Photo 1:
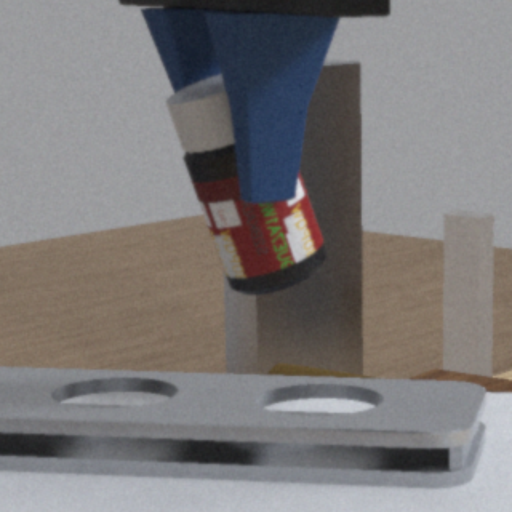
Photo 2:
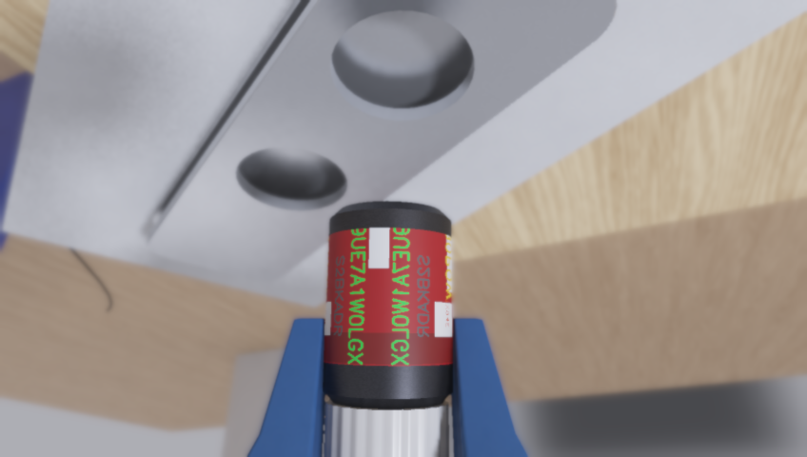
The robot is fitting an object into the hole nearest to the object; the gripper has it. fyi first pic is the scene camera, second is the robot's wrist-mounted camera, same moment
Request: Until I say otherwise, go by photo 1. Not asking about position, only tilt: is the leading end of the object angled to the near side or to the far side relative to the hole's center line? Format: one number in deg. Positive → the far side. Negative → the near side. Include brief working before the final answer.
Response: If it were straight, the object would be seen about 80° from end-on
It's seen about 73° from end-on
Its back end leans 80 - 73 = 7° to the near side, so its leading end points to the far side
=> 7

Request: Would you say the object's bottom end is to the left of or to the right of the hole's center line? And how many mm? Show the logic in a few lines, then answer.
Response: Leading end at [281, 276], hole at [319, 399]
Gap along the axis ≈ 31.7 mm
Pushed straight in, it lands at [283, 401]
Its miss has a component of 36.1 px left
Scale that way ≈ 3.97 px/mm
Offset = 36.1 / 3.97 = 9.1 mm
=> 9.1 mm left

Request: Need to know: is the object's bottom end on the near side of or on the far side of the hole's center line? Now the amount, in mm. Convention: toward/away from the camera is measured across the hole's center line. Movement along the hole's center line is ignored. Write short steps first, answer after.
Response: Photo 1: leading end at [281, 276], hole at [319, 399]
Photo 2: leading end at [390, 213], hole at [402, 72]
Let g be the gap along the axis, d the offset away from photo 1's camera, and s the offset to the right in photo 1
s ≈ -9.1 mm
In photo 1 it looks 30.4 mm out along the axis: 0.97 g + 0.25 d = 30.4
In photo 2 it looks -2.8 mm across the axis (right is positive): -0.9 d + 0.44 s = -2.8
Solving: g = 31.7 mm, d = -1.3 mm
=> 1.3 mm to the near side

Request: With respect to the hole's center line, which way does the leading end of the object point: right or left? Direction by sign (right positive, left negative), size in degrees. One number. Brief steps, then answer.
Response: Leading end at [281, 276]
30 mm back along its center line: [241, 163]
If it were straight, that would be at [278, 154]
The difference has a component of 37.3 px left
At about 4.15 px/mm, that's 37.3 / 4.15 = 9.0 mm
Its back end leans asin(9.0 / 30) = 17° that way, so its leading end points right
=> 17
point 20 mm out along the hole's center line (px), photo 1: [318, 321]
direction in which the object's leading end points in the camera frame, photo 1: [0.30, 0.88, 0.38]
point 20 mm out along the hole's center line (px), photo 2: [403, 142]
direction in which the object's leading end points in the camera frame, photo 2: [0.01, -0.98, 0.19]
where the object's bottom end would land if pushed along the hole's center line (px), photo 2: [391, 99]

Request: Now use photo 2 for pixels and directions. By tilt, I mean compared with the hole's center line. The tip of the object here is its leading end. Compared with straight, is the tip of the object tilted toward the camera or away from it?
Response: The tip is tilted 19° toward the camera.

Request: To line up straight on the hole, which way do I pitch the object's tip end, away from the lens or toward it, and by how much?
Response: Away from the lens, 19°
